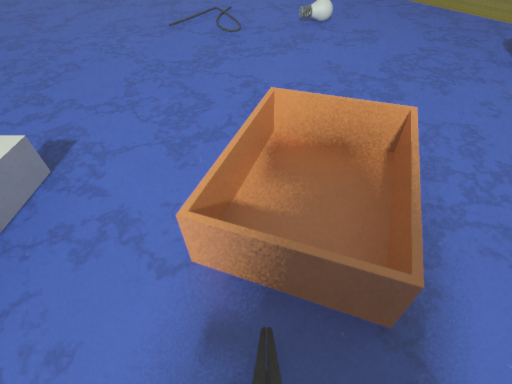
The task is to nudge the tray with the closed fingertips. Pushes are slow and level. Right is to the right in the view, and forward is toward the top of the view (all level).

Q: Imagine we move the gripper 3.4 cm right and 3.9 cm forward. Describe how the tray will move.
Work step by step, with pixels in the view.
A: The push goes from [266, 333] to [330, 253].
In the view, it goes mostly up.
The center of mass is at [314, 183]. Projected to the push's height, it's at [313, 188].
The push's line passes right of the center of mass.
Pushing up, right of the center of mass, turns it counterclockwise.
Answer: It slides, and turns counterclockwise by about 10° (seen from above).
